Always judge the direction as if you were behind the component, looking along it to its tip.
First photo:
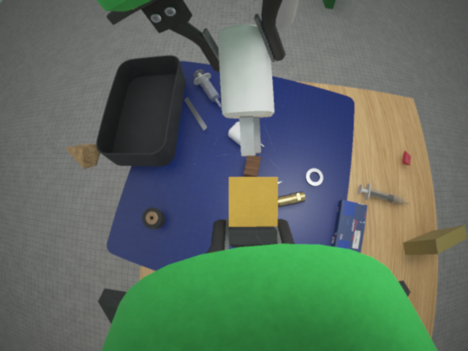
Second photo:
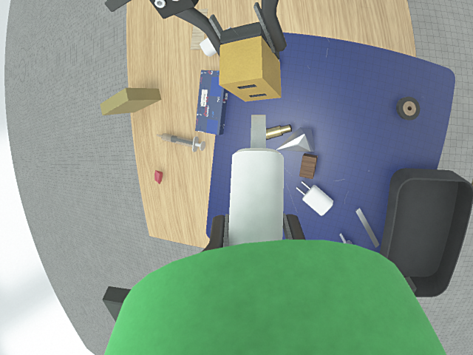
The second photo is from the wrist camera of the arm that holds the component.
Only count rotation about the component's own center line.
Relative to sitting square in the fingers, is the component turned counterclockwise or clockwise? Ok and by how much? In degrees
Counterclockwise, 7°
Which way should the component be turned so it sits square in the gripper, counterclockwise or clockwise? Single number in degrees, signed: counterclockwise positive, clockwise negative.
-7
